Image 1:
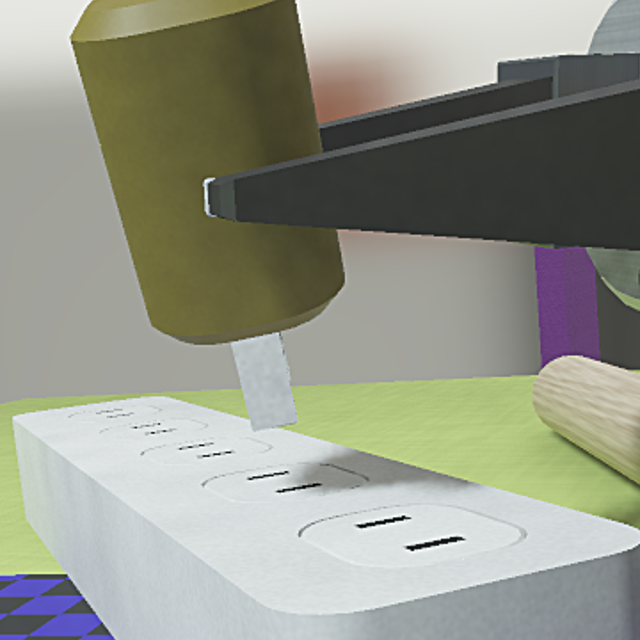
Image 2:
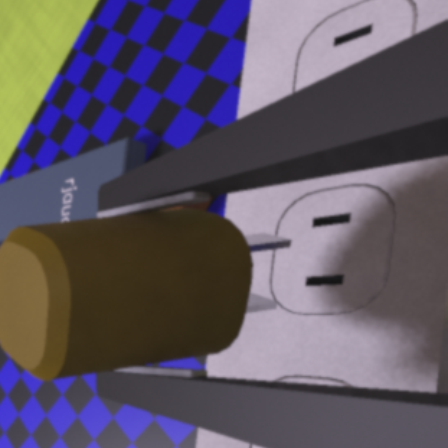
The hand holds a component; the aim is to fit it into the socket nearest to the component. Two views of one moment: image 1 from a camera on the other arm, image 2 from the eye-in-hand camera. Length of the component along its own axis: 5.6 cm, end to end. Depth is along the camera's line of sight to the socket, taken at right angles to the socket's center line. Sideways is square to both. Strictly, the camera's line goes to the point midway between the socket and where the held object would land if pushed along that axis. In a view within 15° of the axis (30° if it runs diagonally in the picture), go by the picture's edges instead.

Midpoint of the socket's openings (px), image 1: (283, 481)
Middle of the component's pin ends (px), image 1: (272, 404)
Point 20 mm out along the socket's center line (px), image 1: (269, 348)
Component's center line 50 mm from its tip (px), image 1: (188, 37)
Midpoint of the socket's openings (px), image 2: (327, 250)
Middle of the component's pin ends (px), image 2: (271, 270)
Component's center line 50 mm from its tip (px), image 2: (45, 301)
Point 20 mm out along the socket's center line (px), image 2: (266, 228)
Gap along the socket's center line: 12.5 mm
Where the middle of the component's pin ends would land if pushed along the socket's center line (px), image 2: (309, 282)
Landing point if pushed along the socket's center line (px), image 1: (281, 491)

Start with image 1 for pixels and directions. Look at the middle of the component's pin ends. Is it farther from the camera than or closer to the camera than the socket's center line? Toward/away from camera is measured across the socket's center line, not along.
Closer

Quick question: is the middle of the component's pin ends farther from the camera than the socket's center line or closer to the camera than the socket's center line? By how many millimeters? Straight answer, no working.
Closer, 7.2 mm

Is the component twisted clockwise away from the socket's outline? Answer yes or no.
Yes

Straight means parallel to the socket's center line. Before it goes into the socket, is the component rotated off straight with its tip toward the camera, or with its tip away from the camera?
It's rotated with its tip away from the camera.

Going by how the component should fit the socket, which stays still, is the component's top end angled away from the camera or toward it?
The top end is angled 21 degrees toward the camera.

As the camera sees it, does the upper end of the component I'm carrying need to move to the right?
Yes

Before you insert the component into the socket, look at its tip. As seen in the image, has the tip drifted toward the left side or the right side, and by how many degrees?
The right side, 6 degrees

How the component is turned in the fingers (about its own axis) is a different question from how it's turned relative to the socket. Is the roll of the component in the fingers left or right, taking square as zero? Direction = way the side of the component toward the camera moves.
Left
